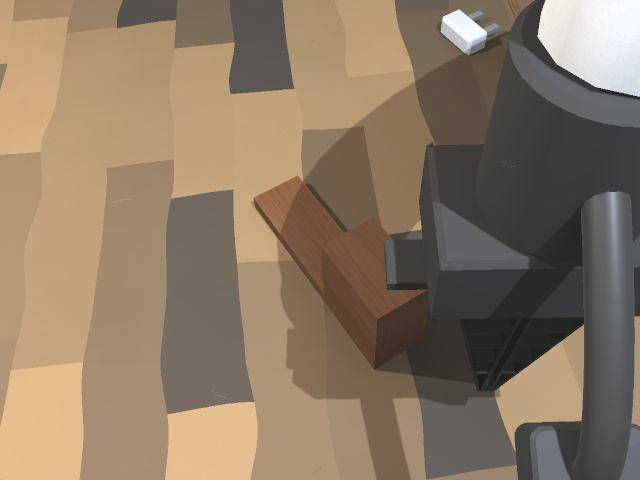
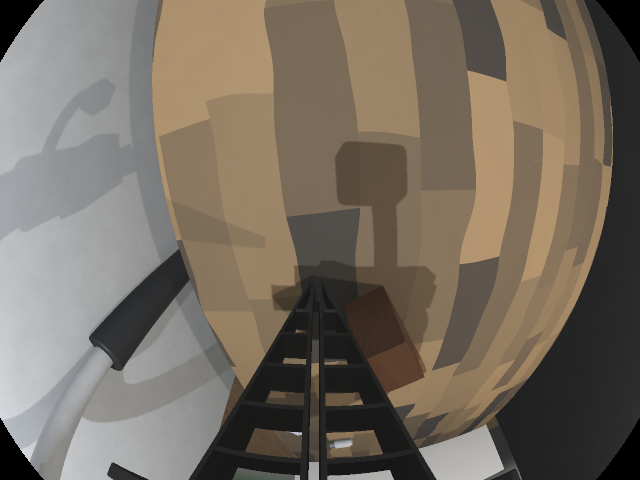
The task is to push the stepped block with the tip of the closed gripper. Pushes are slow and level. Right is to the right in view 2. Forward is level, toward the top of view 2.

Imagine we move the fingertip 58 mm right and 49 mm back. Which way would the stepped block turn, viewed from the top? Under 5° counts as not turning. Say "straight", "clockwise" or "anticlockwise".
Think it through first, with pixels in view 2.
The push goes from [316, 287] to [392, 336].
In view 2, it goes mostly right.
The center of mass is at [388, 345]. Projected to the push's height, it's at [393, 360].
The push's line passes above the center of mass.
Pushing right, above the center of mass, turns it clockwise.
Answer: clockwise
